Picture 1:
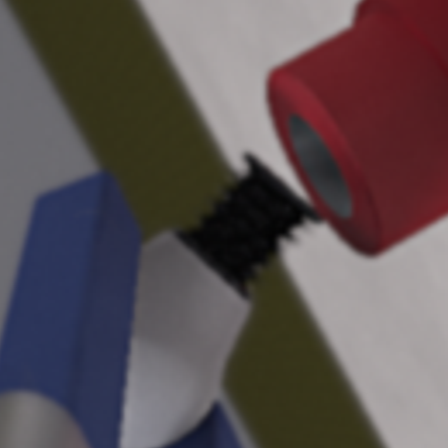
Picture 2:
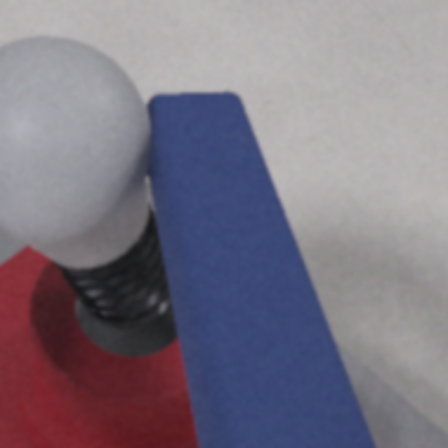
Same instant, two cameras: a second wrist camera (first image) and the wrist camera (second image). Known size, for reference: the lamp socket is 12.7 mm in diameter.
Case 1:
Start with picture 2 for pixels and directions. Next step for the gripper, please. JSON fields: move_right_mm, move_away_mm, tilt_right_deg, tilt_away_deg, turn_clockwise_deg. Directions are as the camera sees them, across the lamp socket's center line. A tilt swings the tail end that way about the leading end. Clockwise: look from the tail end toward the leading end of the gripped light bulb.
{"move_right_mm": 0.1, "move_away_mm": -0.2, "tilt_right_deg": 22, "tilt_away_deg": -1, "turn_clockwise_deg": 0}
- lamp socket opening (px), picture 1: [319, 166]
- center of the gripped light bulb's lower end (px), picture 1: [285, 185]
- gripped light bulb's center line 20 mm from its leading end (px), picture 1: [160, 322]
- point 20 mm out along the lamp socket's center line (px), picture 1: [160, 256]
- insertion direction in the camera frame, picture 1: [0.85, -0.49, 0.17]
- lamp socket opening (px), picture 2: [131, 307]
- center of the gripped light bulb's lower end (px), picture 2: [132, 285]
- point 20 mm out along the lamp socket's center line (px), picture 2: [138, 199]
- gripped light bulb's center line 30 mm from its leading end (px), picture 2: [26, 107]
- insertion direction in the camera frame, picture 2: [0.03, 0.68, 0.73]
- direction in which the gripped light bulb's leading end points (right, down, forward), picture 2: [0.39, 0.67, 0.63]
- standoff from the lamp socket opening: 4.3 mm
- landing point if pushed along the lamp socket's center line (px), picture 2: [130, 306]
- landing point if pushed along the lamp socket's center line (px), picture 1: [319, 166]
